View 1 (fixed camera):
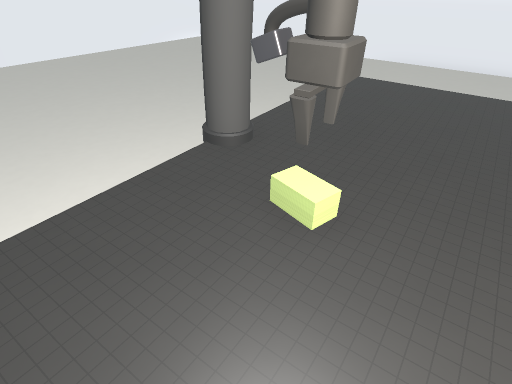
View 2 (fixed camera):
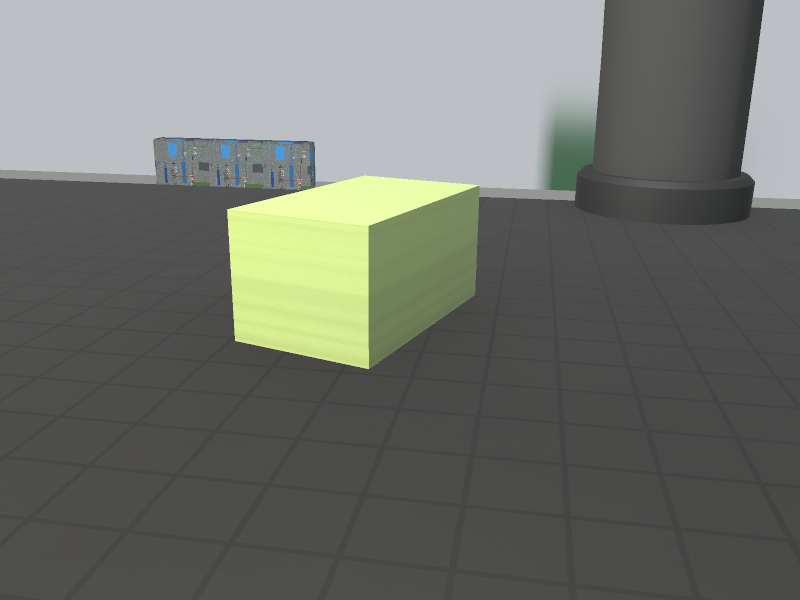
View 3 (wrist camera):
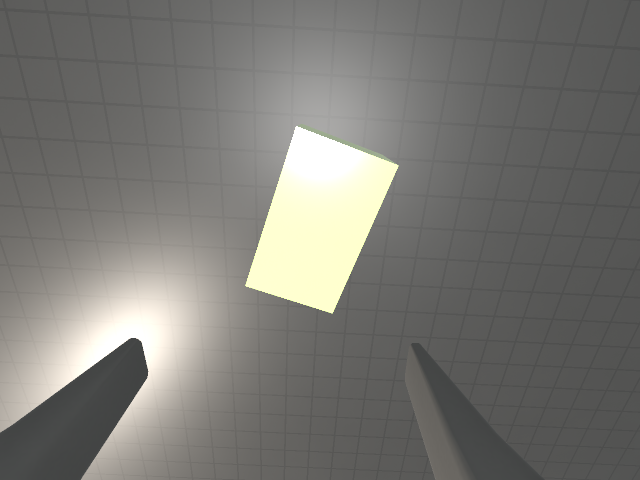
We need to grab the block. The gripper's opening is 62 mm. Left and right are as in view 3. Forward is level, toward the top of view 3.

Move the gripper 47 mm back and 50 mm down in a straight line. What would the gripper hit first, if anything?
Nothing
